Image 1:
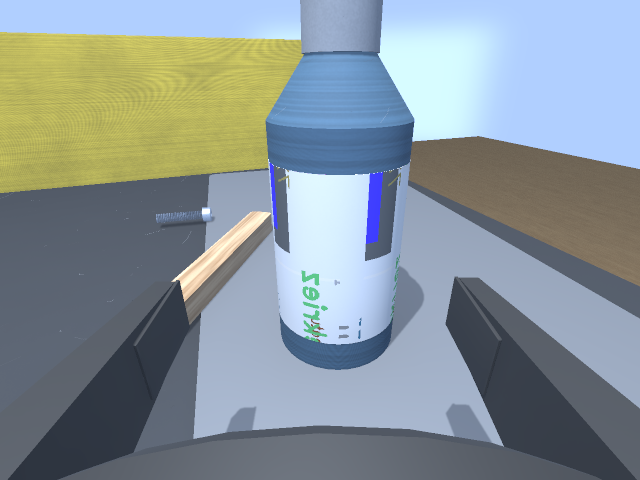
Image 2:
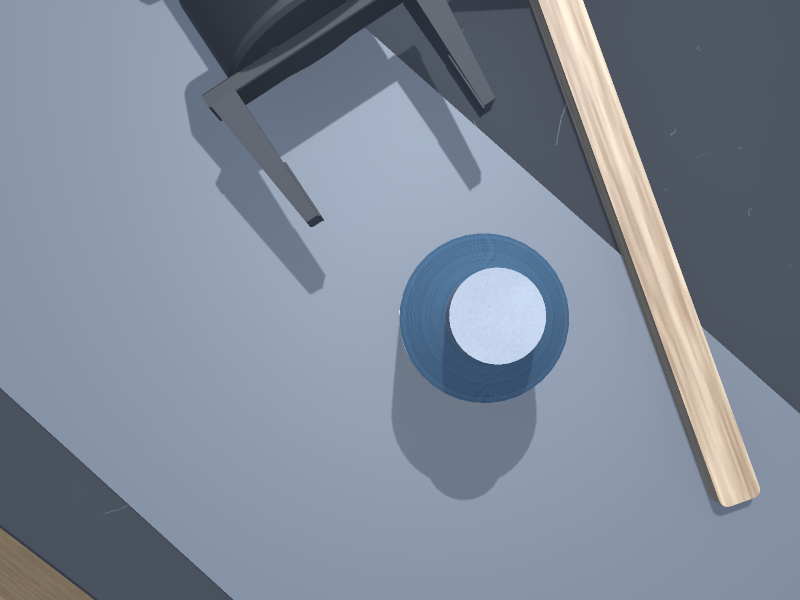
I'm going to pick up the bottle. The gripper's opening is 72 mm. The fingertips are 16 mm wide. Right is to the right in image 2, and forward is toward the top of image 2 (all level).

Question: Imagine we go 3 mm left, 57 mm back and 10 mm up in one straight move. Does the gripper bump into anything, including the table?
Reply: Yes.
